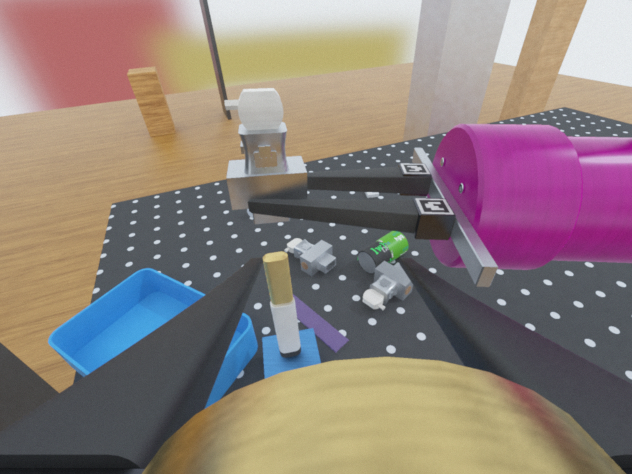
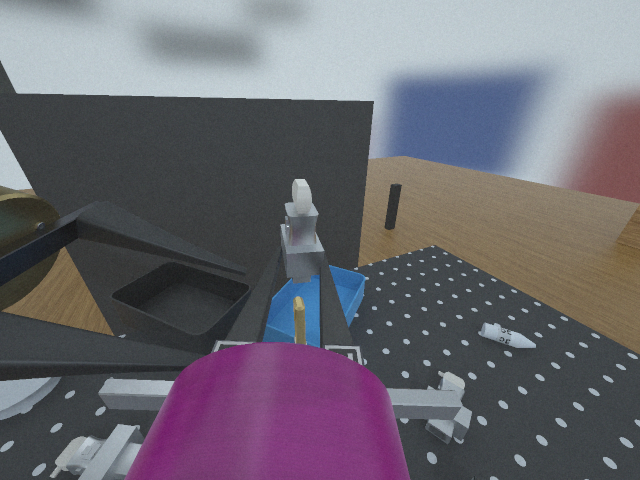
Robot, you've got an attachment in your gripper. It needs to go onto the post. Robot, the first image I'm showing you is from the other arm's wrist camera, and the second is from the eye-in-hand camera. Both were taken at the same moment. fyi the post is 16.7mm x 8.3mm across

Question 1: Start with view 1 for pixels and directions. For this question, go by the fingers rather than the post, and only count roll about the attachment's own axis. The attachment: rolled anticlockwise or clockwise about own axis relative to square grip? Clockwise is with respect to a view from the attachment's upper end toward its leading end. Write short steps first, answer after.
Across its leading end, its midline runs from (253, 218) to (289, 215)
Square in the fingers, that would run from (254, 216) to (289, 217)
So it's rolled about 13° anticlockwise
=> Anticlockwise
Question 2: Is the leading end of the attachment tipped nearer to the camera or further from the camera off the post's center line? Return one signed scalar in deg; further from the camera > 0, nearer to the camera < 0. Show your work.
If it were straight, the attachment would be seen about 56° from end-on
It's seen about 59° from end-on
Its upper end leans 59 - 56 = 3° further from the camera, so its leading end points nearer to the camera
=> -3
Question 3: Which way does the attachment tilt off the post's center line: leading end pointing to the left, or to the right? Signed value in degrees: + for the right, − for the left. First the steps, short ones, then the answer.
Leading end at (271, 217)
50 mm back along its center line: (263, 135)
If it were straight, that would be at (259, 136)
The difference has a component of 4.6 px to the right
At about 1.96 px/mm, that's 4.6 / 1.96 = 2.3 mm
Its upper end leans asin(2.3 / 50) = 3° that way, so its leading end points to the left
=> -3
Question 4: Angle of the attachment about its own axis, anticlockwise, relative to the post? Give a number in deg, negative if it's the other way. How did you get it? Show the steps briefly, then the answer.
Across its leading end, its midline runs from (253, 218) to (289, 215)
Matched to the post, that would run from (253, 219) to (289, 215)
So it's rolled about 1° clockwise
=> -1
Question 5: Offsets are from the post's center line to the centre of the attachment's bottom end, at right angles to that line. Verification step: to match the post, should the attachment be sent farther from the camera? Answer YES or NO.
NO
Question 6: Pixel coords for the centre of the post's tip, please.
(274, 254)
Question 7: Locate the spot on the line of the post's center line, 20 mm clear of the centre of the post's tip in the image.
(270, 230)
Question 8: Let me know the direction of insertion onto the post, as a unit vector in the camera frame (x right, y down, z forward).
[0.04, 0.79, 0.62]
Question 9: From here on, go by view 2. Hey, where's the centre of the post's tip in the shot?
(298, 301)
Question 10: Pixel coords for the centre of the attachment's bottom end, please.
(299, 274)
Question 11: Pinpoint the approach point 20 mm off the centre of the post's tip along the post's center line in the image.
(297, 282)
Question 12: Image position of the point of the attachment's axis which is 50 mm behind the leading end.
(300, 214)
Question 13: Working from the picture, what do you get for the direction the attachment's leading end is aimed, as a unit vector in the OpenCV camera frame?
[-0.05, 0.87, 0.50]
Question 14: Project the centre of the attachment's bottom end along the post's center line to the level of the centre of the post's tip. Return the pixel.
(300, 302)
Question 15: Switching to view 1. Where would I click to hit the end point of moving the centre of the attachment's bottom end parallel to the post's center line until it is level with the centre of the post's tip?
(277, 252)
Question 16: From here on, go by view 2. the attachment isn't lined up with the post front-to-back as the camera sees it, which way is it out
forward, toward the camera
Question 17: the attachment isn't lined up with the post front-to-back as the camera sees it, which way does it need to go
back, away from the camera
